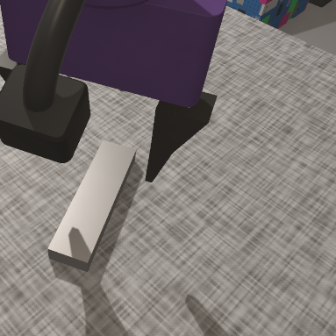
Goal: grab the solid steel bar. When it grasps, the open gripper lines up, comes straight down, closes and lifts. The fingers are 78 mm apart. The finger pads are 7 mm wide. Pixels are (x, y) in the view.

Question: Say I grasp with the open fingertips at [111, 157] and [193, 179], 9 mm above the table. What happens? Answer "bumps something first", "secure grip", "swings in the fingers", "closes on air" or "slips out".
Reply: bumps something first
